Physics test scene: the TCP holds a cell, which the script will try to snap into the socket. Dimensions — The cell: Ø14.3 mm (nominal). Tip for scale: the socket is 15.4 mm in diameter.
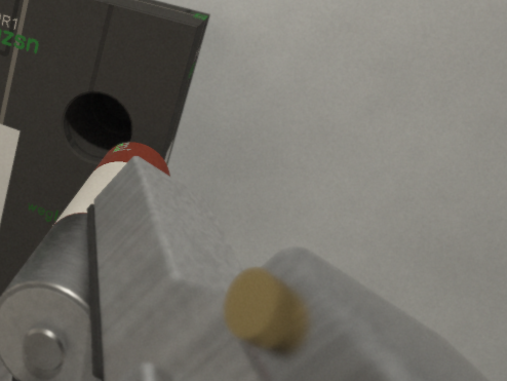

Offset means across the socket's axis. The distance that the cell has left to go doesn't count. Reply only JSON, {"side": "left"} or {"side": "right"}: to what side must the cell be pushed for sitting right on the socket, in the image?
{"side": "left"}
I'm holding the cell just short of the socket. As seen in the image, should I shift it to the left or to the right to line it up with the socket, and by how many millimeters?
To the left, 9.7 mm
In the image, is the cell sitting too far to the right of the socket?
Yes
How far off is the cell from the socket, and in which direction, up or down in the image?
7.3 mm down
